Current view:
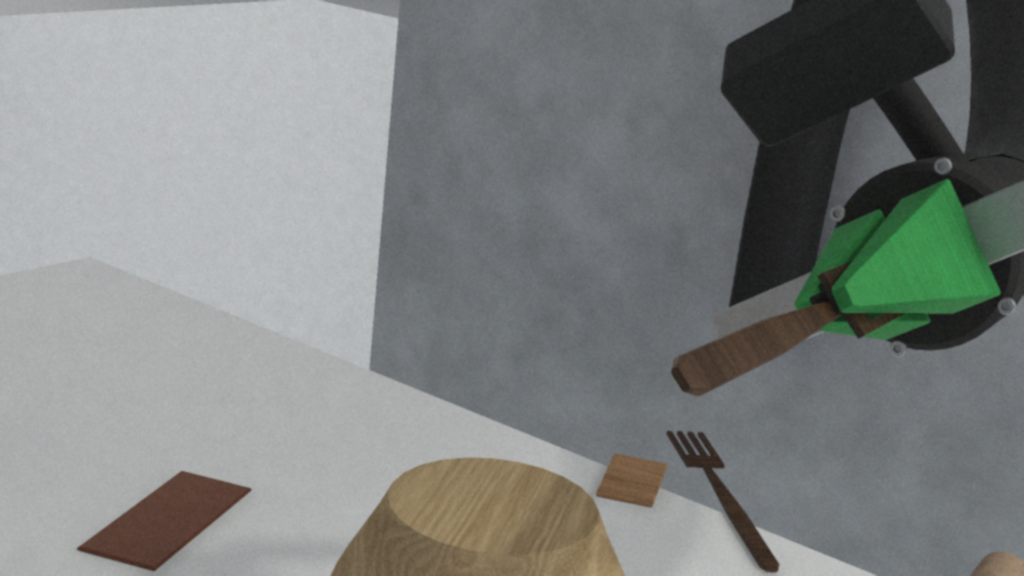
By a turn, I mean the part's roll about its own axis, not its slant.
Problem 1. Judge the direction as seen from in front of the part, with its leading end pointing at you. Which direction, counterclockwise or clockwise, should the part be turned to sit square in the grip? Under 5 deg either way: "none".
Clockwise

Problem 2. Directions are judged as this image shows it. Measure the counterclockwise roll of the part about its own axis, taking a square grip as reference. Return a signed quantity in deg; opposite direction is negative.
10

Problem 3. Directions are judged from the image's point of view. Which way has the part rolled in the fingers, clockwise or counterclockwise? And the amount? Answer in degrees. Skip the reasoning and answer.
10 deg counterclockwise
